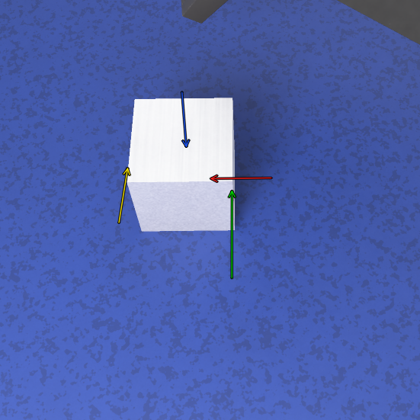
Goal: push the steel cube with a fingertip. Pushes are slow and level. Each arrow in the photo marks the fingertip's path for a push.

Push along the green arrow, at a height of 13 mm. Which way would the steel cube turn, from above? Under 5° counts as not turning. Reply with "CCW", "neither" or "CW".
CCW
